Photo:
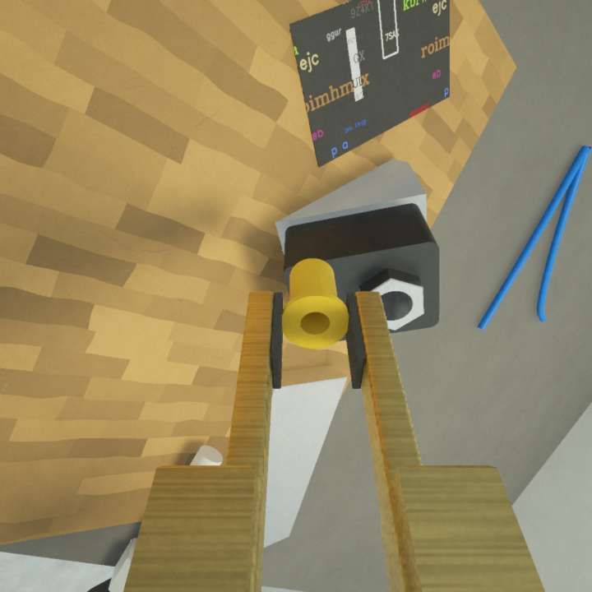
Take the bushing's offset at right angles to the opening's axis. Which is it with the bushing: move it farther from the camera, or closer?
Move it farther from the camera, 29 mm.
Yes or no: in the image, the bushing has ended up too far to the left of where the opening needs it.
Yes
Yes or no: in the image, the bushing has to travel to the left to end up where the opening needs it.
No
